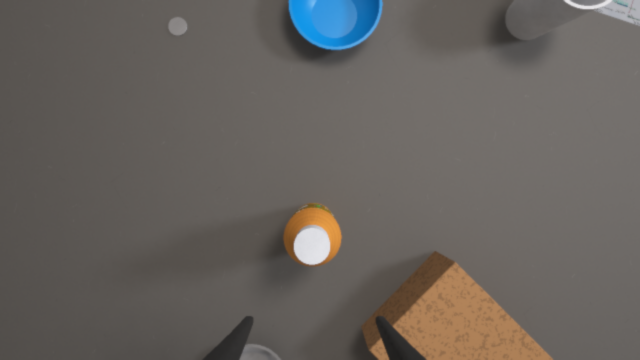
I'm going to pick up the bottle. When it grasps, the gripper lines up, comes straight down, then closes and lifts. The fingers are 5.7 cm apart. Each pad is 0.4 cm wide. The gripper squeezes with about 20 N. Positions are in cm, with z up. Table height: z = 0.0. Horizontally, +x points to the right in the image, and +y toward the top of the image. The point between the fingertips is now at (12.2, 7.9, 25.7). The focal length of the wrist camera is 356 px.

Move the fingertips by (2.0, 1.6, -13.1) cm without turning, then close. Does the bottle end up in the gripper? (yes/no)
no

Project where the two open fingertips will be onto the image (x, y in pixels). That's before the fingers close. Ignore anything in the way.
(304, 241) and (373, 241)

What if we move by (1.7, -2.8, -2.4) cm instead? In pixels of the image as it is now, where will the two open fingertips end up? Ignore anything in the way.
(292, 354) and (399, 354)

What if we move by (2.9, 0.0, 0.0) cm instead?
(314, 319) and (436, 319)

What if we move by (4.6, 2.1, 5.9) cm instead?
(371, 325) and (558, 325)
